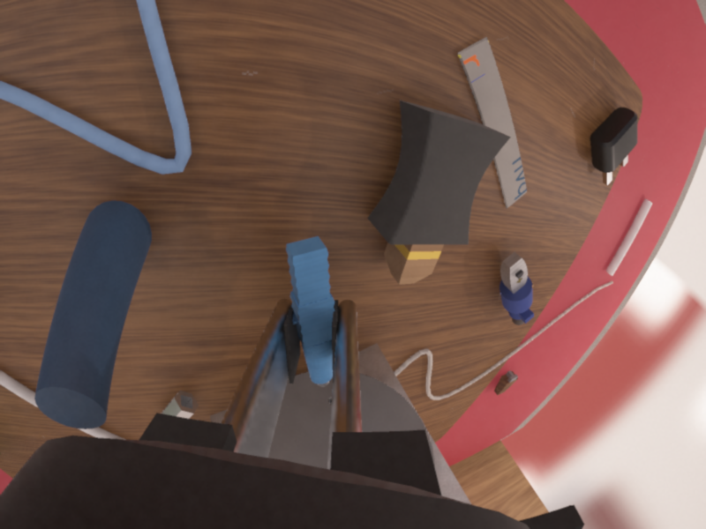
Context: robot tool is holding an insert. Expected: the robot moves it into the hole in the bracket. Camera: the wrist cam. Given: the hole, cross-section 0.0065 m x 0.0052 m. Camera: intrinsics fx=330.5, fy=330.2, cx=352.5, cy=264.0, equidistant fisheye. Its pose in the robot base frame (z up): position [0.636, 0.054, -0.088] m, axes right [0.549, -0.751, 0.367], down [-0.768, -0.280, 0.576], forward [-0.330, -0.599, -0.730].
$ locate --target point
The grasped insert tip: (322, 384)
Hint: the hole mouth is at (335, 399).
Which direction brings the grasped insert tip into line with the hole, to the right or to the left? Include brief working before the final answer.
Tip at (322, 384), hole at (335, 399)
Gap along the axis ≈ 16.5 mm
Pushed straight in, it lands at (333, 398)
Its miss has a component of 2.2 px to the left
Scale that way ≈ 1.98 px/mm
Offset = 2.2 / 1.98 = 1.1 mm
=> Right

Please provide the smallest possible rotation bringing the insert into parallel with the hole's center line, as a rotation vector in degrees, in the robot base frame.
[1, -1, 15]

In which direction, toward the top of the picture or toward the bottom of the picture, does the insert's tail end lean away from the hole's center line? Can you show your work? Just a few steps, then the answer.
Tip at (322, 384)
50 mm back along its center line: (312, 304)
If it were straight, that would be at (277, 319)
The difference has a component of 13.9 px toward the top of the picture
At about 2.36 px/mm, that's 13.9 / 2.36 = 5.9 mm
Its tail end leans asin(5.9 / 50) = 7° that way, so its tip points toward the bottom of the picture
=> Up

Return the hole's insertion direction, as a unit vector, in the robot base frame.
[-0.63, -0.77, 0.00]

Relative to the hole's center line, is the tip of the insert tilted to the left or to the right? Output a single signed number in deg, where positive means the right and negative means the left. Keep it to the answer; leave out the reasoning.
-13

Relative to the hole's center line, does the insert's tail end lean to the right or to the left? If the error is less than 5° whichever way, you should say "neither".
Right

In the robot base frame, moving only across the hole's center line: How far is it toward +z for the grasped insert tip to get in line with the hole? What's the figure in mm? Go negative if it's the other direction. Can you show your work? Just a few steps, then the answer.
Move to the right ≈ 1.1 mm, along [0.72, -0.59, 0.38]
Move toward the bottom of the picture ≈ 0.9 mm, along [-0.29, 0.24, 0.93]
z: 1.1 × 0.38 + 0.9 × 0.93 = 1.3 mm
=> +1.3
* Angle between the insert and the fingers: 71°
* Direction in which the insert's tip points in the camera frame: [0.00, 0.80, 0.60]
